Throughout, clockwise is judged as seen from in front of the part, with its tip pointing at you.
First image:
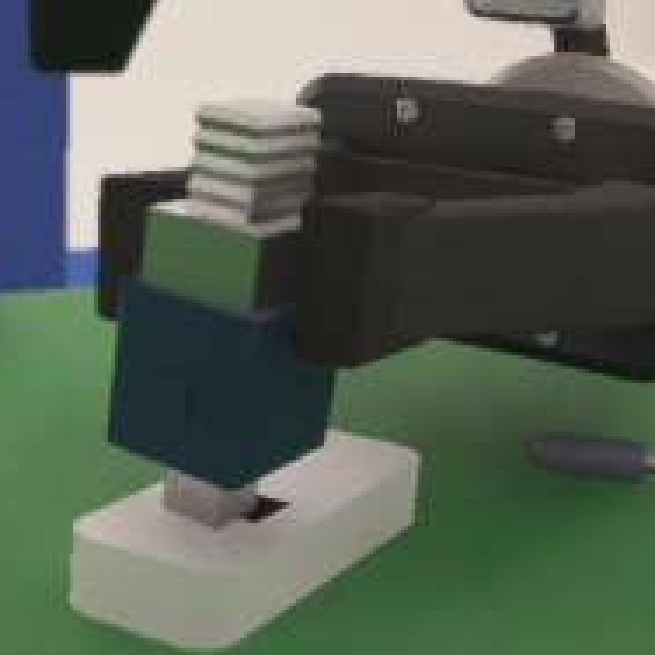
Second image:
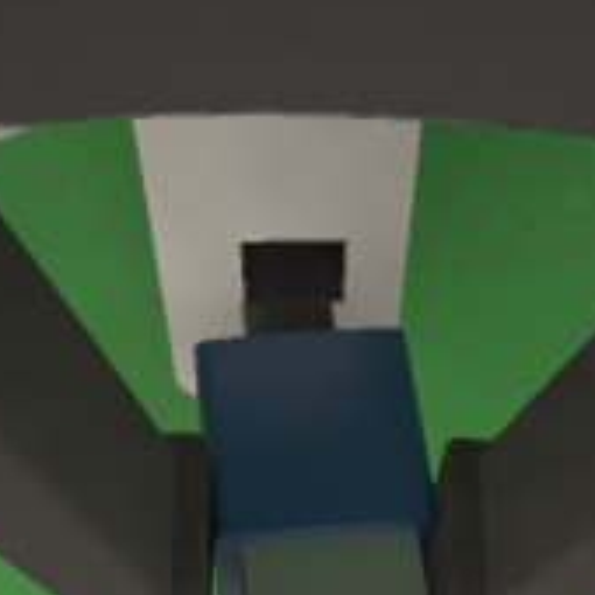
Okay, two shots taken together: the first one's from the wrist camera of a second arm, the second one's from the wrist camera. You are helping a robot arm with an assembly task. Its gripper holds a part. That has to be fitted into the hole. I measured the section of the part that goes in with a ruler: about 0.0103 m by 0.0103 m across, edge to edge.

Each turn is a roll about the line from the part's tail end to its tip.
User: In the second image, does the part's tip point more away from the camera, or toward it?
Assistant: Away
